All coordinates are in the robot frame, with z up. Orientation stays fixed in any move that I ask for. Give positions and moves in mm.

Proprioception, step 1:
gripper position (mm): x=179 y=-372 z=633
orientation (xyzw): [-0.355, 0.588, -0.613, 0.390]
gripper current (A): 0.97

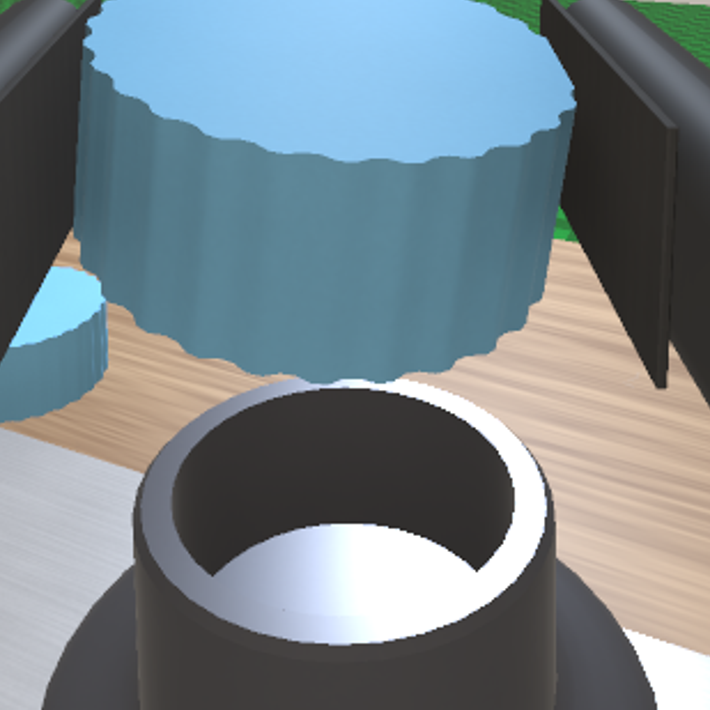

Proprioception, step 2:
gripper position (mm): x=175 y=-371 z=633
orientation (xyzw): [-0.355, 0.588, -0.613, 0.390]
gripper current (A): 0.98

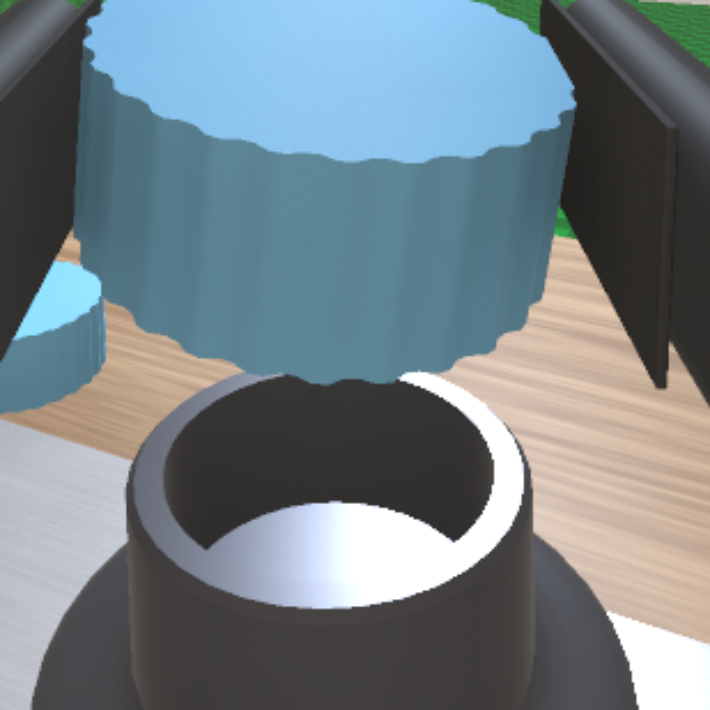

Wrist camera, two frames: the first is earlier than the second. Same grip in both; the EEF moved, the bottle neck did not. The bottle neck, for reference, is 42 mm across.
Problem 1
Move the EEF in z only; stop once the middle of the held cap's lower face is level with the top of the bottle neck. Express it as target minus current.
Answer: x=0 y=0 z=-26
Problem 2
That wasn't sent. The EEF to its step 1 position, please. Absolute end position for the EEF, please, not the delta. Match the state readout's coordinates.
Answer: x=179 y=-372 z=633
